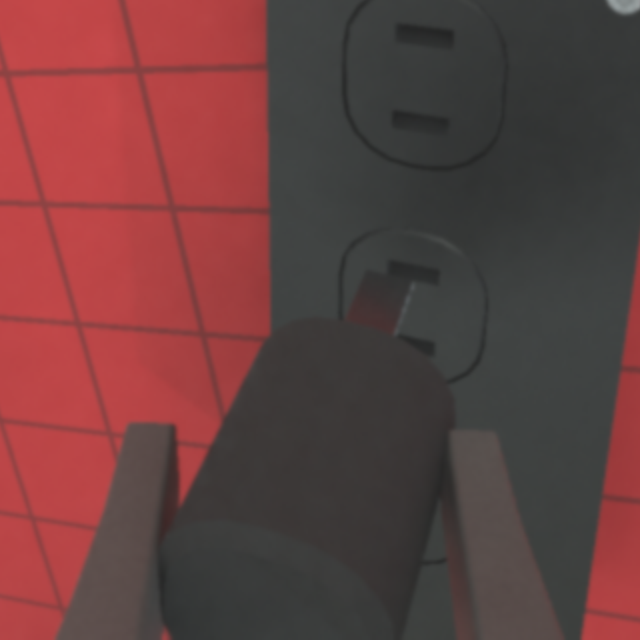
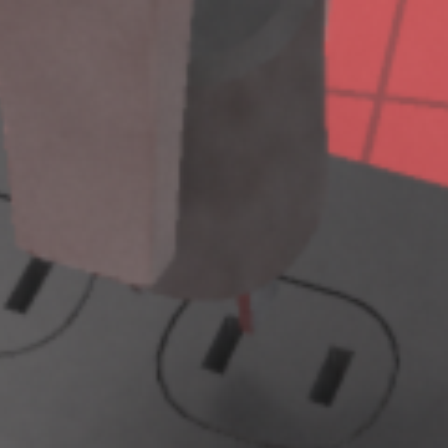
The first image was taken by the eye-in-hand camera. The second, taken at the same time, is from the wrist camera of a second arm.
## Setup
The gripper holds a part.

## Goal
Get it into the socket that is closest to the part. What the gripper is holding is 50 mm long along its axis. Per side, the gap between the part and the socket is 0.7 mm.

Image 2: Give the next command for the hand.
Tilt the part's back end 2° left, pivoting on its tip. Roll it 3° counterclockwise, as seen from its back end. Shift the part 6 mm right and 3 mm toward the camera. Then slide it straight in.
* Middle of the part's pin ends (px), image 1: (386, 315)
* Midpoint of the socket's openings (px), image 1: (410, 308)
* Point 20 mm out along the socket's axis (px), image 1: (374, 400)
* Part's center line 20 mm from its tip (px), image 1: (346, 421)
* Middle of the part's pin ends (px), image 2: (205, 292)
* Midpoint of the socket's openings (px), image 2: (277, 359)
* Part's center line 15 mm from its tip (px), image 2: (195, 207)
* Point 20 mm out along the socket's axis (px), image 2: (262, 255)
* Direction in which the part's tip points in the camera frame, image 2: [-0.04, 0.54, 0.84]
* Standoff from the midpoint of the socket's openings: 11 mm
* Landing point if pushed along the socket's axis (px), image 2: (216, 349)
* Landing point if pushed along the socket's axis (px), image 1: (406, 268)

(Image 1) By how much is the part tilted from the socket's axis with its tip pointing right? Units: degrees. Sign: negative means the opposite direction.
-1

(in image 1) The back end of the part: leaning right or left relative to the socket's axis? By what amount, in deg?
1° right
